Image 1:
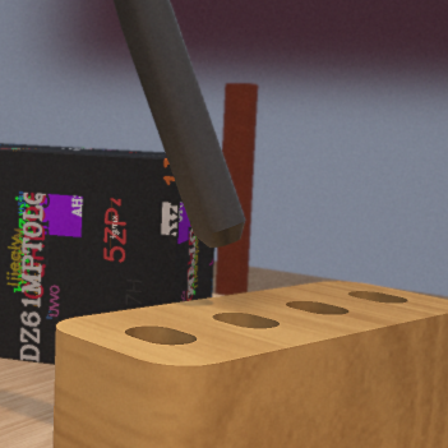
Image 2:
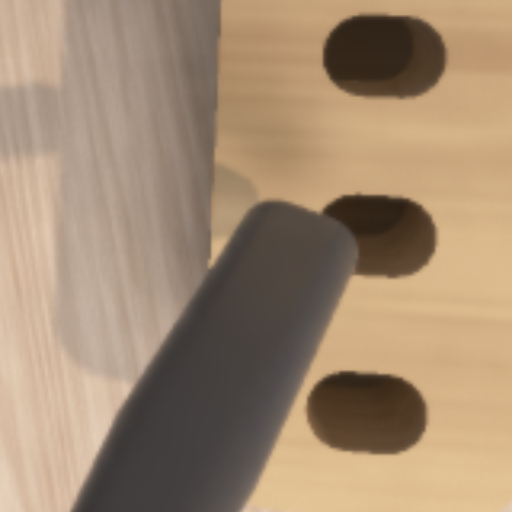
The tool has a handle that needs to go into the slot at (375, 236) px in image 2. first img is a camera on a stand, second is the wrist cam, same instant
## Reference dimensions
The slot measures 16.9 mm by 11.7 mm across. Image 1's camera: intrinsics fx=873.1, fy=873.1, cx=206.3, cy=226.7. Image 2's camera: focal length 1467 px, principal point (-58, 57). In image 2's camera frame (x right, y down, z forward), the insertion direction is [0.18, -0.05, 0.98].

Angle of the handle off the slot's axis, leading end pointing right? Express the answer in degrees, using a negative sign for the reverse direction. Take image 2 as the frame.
15

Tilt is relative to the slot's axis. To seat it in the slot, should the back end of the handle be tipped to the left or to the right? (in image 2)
right

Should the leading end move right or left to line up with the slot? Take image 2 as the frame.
Right

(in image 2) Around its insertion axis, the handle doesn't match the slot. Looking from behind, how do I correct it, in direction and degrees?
Counter-clockwise by 13°

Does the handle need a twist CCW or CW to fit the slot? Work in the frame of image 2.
It needs a 13° twist CCW.

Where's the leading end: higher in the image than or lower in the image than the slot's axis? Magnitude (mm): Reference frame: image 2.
Higher, 3.2 mm

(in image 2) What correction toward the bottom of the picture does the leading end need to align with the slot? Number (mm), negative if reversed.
3.2

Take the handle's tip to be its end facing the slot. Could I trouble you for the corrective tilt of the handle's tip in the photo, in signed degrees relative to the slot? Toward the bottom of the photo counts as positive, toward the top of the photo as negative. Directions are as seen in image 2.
+15°

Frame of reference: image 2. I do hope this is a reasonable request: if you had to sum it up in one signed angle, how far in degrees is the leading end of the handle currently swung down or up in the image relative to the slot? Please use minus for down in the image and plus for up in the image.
+15°
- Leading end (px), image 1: (225, 243)
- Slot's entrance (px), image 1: (245, 320)
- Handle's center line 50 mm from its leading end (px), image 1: (154, 40)
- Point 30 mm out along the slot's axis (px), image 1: (252, 189)
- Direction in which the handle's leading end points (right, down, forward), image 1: [0.33, 0.94, 0.11]
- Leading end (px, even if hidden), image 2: (305, 230)
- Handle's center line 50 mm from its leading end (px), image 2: (198, 426)
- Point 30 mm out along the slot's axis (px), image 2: (401, 278)
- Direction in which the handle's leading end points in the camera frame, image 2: [0.43, -0.31, 0.85]
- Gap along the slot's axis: 16.2 mm
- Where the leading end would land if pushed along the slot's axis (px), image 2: (298, 211)
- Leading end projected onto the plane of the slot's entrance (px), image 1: (221, 310)
